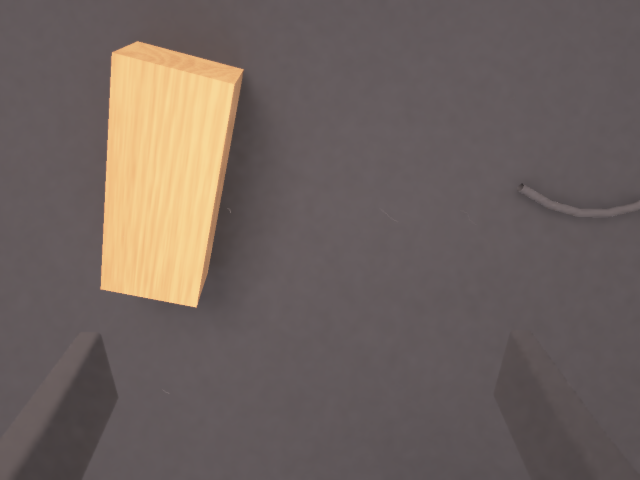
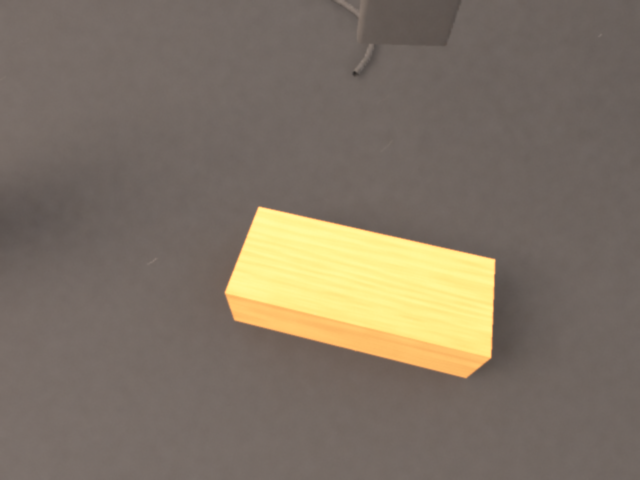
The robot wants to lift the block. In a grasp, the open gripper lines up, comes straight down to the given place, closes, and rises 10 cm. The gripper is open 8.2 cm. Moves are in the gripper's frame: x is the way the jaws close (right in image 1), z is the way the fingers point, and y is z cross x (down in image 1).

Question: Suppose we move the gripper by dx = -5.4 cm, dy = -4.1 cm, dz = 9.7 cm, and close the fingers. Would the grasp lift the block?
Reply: Yes

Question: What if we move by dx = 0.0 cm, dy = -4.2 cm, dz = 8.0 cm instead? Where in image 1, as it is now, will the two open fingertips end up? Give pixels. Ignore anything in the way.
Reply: (175, 79) and (438, 82)

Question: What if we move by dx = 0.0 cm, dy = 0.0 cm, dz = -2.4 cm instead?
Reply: (57, 474) and (551, 468)
